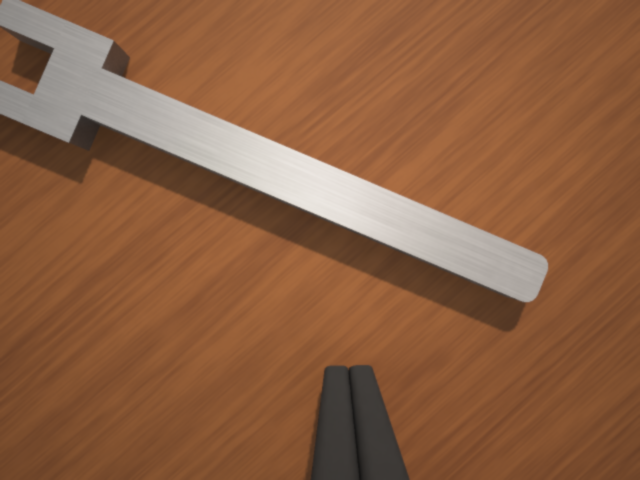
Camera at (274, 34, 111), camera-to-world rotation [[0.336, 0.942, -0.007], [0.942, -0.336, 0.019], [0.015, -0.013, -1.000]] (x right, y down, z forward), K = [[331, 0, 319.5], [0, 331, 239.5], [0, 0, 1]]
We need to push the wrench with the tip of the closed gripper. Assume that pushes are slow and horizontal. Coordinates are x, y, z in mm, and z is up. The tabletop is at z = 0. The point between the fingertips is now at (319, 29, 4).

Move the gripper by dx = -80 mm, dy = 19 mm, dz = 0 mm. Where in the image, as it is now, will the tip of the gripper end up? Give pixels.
(319, 127)

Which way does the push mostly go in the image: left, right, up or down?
up

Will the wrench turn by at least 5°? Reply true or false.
true

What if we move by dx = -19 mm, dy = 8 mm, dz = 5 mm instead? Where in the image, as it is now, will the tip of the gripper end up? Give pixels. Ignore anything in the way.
(353, 319)
